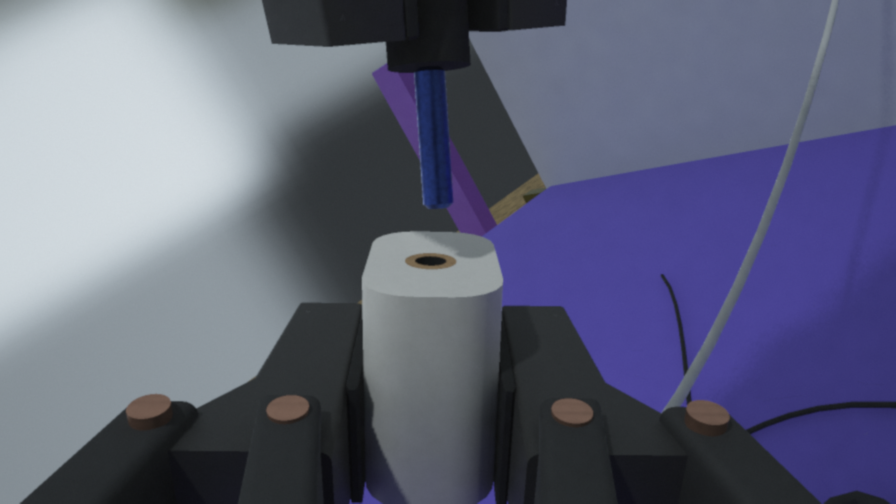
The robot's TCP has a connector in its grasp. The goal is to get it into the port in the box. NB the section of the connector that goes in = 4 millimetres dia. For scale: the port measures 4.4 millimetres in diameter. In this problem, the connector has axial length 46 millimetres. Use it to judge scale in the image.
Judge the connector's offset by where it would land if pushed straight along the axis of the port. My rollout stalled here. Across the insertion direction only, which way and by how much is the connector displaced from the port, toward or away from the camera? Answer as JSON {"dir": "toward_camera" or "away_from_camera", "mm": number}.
{"dir": "toward_camera", "mm": 1}
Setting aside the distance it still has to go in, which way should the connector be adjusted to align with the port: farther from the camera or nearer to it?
Farther
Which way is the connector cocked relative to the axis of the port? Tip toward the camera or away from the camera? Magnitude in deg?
Toward, 9 deg
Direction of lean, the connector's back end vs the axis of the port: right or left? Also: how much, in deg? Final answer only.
Left, 5 deg
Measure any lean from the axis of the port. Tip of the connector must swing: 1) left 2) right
1
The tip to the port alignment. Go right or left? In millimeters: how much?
Left, 1 mm
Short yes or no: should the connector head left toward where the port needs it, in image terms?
Yes
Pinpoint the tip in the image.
x=438, y=207
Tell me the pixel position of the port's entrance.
x=430, y=261
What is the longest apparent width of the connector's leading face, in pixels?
21 px
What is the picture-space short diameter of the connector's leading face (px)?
2 px
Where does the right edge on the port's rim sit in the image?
x=446, y=261
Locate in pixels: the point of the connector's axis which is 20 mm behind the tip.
x=428, y=51
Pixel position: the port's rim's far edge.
x=430, y=256
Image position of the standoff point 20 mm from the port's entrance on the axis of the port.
x=433, y=112
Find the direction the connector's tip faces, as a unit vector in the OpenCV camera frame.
[0.07, 0.99, 0.14]
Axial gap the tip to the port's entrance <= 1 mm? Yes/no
No
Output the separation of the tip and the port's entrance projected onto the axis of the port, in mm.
8 mm
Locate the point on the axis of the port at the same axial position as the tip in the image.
x=431, y=205
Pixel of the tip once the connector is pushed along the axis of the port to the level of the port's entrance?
x=437, y=263
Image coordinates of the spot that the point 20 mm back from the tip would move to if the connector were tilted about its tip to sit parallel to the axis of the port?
x=441, y=49
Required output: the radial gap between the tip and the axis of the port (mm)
1 mm
